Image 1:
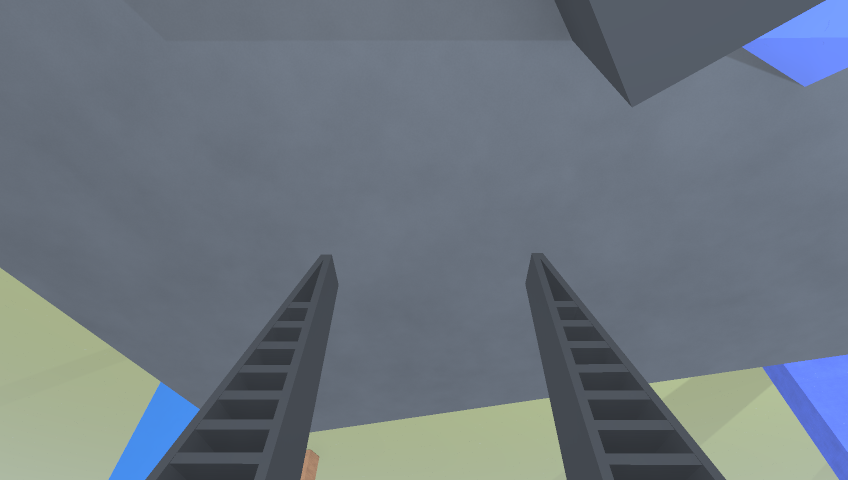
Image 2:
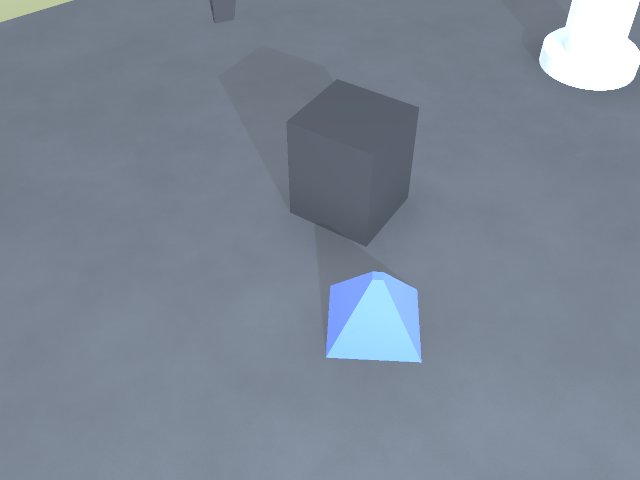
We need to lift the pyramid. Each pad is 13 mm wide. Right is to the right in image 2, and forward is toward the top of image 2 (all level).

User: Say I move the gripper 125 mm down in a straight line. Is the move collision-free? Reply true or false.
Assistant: true
